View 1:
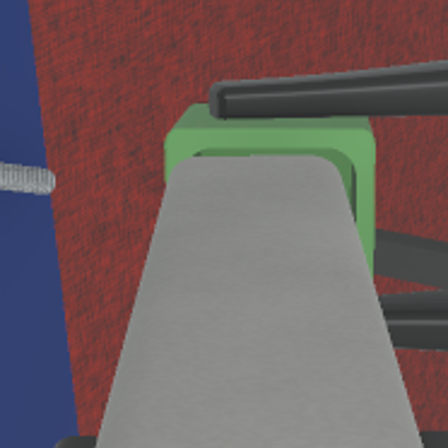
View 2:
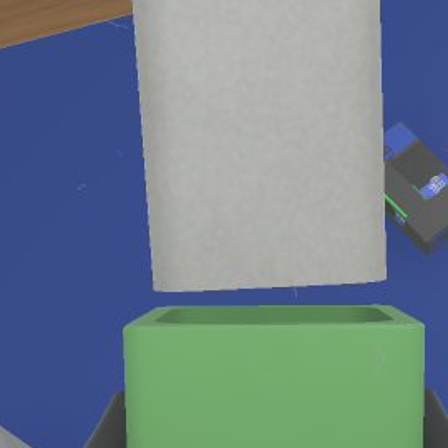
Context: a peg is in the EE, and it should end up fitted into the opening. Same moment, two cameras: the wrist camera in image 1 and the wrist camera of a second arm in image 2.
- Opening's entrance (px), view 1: x=270, y=234
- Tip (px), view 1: x=256, y=242
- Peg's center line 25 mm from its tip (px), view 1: x=256, y=288
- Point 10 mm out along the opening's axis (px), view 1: x=268, y=248
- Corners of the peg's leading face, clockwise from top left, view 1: x=166, y=156, x=342, y=155, x=341, y=324, x=173, y=326
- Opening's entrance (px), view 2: x=274, y=314
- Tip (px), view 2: x=270, y=277
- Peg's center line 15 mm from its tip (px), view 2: x=263, y=141
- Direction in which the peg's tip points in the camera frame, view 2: [0.05, 0.98, 0.21]
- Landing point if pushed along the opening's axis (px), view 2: x=270, y=312
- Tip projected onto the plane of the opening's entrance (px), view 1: x=257, y=237

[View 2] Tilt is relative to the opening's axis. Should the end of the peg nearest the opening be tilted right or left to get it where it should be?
left

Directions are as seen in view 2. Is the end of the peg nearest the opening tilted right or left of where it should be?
right

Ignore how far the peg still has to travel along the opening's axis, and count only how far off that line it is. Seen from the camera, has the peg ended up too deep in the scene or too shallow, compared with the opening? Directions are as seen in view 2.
Too deep

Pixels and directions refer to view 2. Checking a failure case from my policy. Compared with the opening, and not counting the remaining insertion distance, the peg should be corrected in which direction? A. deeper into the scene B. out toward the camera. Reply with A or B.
B

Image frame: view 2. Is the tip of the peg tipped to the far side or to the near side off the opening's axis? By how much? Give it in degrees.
2.4° to the far side

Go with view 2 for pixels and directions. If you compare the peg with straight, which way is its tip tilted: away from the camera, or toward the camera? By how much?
Away from the camera, 2.4 degrees

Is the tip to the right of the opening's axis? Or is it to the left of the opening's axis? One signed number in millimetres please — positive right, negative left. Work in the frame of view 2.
0

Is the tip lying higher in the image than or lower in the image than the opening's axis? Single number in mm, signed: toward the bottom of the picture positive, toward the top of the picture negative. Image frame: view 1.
0
